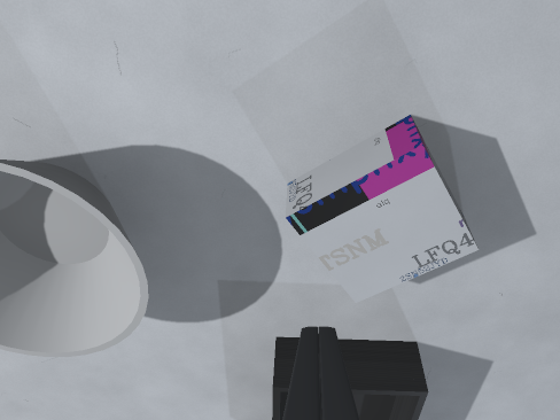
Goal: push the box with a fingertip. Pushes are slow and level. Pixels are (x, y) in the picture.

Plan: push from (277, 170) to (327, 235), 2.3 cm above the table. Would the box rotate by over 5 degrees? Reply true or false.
true

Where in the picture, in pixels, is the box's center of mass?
(381, 215)

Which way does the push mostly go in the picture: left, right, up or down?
down
